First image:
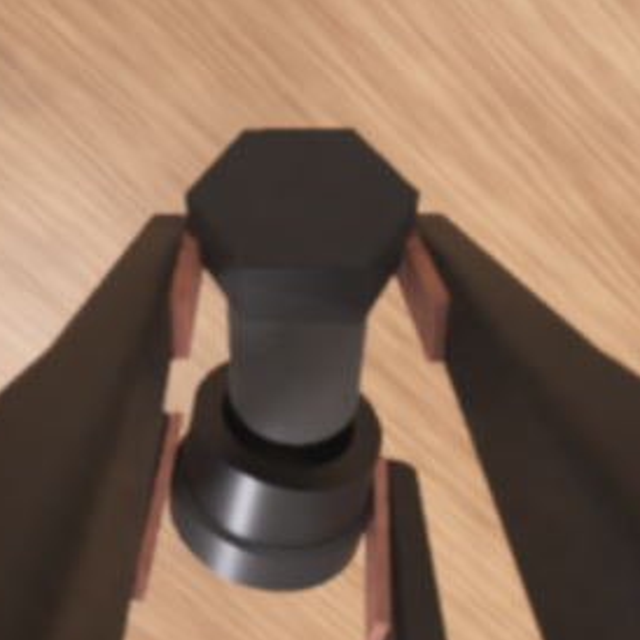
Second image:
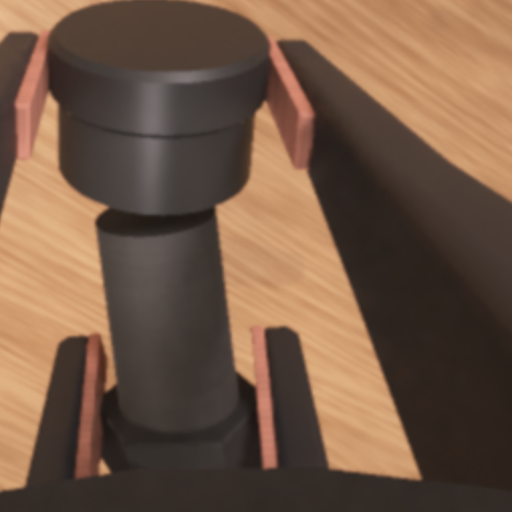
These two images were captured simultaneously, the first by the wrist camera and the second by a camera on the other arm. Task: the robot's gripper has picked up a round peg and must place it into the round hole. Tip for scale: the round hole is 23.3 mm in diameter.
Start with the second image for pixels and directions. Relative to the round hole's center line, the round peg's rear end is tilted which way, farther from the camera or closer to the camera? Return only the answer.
Closer

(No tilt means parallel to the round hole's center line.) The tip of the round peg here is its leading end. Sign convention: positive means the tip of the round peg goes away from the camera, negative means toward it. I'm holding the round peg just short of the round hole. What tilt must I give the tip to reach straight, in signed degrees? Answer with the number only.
-14

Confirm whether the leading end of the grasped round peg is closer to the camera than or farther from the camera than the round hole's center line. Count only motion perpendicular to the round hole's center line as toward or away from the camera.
Closer

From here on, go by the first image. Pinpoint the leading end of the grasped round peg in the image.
(294, 387)

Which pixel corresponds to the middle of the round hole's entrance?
(287, 416)

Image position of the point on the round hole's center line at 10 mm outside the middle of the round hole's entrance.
(298, 372)

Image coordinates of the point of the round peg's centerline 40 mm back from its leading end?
(300, 217)

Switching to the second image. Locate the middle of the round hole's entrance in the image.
(153, 160)

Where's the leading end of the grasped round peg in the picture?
(155, 214)

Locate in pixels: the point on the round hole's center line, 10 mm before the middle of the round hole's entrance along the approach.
(151, 210)

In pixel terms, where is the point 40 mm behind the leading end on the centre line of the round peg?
(182, 431)

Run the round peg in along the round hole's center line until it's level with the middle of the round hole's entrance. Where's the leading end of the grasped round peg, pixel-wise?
(156, 168)

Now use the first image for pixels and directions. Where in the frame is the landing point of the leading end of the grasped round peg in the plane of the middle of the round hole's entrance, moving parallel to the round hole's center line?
(284, 426)

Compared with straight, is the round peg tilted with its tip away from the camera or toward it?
It's tilted with its tip away from the camera.
